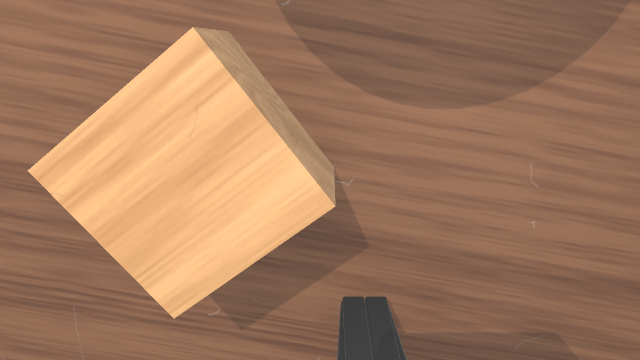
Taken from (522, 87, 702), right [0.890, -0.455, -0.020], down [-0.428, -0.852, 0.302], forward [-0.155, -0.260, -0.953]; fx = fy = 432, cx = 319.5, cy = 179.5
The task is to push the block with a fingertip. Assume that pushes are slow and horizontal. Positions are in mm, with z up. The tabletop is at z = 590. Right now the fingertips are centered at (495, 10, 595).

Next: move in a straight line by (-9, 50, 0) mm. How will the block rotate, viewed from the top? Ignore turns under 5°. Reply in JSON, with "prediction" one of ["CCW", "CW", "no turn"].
{"prediction": "no turn"}
